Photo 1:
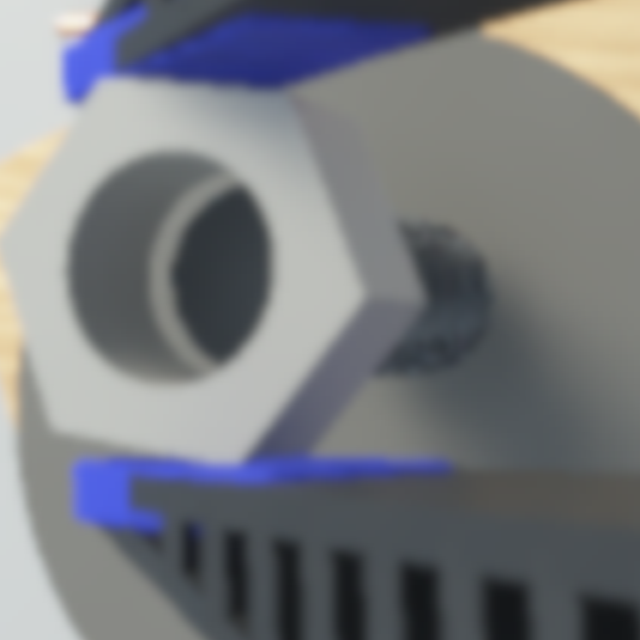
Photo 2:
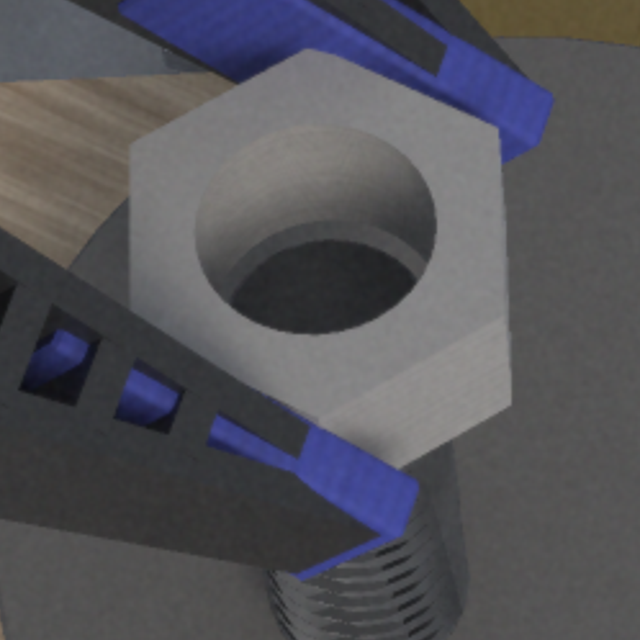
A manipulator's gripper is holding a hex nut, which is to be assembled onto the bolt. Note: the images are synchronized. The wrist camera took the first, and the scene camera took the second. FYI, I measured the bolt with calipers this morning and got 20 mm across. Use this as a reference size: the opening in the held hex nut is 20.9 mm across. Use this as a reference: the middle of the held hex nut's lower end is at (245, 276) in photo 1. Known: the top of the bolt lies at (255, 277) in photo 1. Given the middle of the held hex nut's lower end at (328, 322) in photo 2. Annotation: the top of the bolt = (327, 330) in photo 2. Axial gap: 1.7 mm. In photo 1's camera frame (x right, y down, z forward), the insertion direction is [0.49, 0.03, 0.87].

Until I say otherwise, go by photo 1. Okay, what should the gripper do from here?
It's lined up and straight, so push it straight on.
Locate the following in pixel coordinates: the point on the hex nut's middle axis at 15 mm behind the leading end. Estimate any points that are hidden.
(176, 268)
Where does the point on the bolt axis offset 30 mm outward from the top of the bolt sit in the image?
(110, 260)
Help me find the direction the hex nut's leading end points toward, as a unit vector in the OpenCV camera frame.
[0.50, 0.03, 0.87]
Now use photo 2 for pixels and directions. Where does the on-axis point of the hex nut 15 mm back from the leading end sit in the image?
(317, 239)
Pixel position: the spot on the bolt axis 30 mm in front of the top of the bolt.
(300, 161)
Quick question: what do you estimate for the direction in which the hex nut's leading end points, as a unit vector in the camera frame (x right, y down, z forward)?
[-0.02, 0.47, 0.88]
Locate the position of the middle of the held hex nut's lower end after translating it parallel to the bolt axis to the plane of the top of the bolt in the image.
(330, 331)
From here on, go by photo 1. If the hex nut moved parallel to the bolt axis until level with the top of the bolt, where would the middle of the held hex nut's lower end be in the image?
(252, 277)
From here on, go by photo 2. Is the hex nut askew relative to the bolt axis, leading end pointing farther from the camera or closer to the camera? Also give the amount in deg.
farther, 0.1°
